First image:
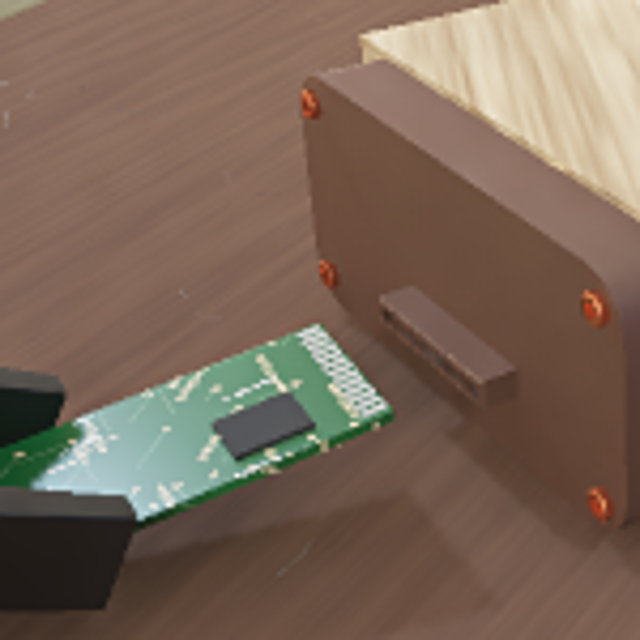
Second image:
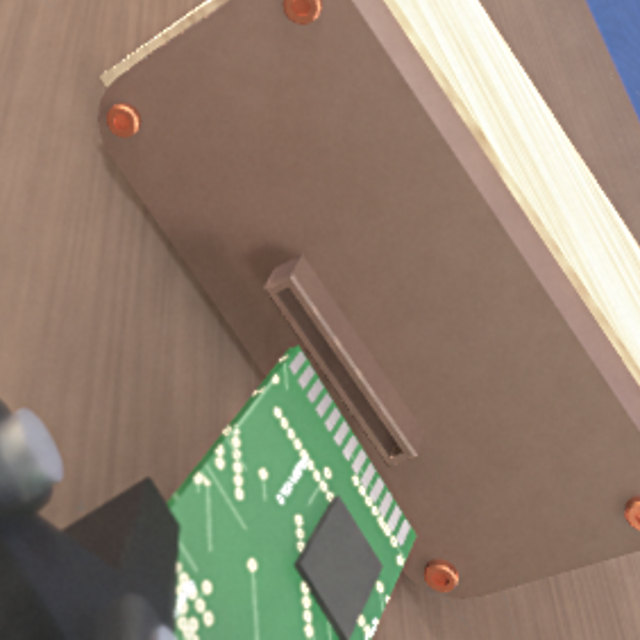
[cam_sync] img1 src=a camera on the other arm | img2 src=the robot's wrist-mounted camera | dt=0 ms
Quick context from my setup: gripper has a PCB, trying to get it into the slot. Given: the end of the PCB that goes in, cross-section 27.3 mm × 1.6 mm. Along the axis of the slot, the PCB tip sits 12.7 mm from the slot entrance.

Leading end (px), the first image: (356, 369)
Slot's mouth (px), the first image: (428, 351)
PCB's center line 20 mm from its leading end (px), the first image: (220, 425)
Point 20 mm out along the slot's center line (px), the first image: (302, 396)
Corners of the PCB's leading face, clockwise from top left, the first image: (319, 322), (394, 410), (396, 419), (322, 331)
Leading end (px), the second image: (352, 441)
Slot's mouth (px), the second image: (340, 373)
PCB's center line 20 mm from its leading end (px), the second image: (287, 550)
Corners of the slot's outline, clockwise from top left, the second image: (276, 293), (289, 286), (403, 452), (390, 458)
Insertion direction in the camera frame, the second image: [0.33, -0.31, 0.89]
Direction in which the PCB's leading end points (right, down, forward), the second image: [0.47, -0.29, 0.83]
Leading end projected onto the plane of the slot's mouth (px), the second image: (371, 381)
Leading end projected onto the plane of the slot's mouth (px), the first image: (436, 341)

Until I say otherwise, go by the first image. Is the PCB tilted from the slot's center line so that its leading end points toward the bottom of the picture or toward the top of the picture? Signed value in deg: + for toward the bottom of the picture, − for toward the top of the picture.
-3

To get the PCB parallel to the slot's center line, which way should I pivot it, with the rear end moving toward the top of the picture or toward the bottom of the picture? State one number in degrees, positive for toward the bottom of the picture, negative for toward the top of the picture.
-3

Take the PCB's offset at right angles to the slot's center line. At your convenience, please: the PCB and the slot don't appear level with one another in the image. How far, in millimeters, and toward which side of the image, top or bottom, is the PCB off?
Toward the top, 1.0 mm

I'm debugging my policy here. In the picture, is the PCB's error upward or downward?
Upward

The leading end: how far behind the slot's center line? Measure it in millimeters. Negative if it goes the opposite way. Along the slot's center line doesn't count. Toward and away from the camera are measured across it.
-4.1

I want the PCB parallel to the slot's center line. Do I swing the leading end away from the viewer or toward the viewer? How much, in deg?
8° away

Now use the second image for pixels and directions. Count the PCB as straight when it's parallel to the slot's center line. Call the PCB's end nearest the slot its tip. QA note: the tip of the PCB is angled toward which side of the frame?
Right
